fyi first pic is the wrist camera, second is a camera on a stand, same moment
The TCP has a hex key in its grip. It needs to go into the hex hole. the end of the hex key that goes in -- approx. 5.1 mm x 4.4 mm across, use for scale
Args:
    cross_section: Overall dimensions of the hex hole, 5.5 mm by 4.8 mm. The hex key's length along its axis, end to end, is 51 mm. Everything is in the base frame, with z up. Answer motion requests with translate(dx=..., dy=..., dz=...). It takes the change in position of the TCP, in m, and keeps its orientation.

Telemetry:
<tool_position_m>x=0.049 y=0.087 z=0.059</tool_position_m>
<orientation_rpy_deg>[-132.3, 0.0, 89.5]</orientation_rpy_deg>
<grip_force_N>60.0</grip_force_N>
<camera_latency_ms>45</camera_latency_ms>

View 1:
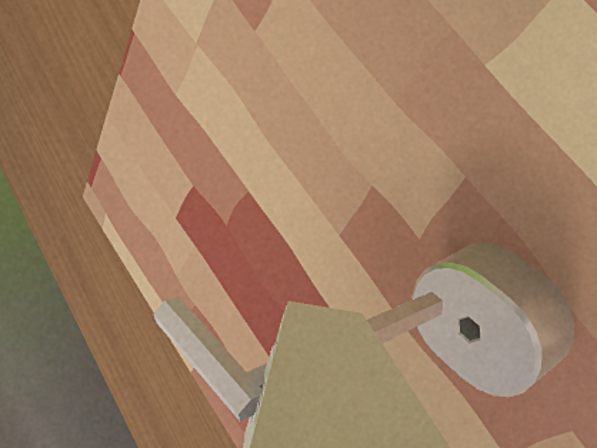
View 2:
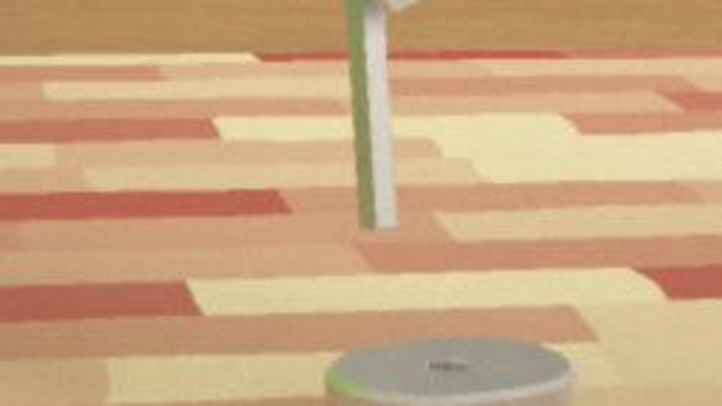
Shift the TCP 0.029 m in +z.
translate(dx=0.000, dy=0.000, dz=0.029)
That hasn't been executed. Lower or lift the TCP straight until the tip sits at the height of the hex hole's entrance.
translate(dx=0.000, dy=0.000, dz=-0.014)
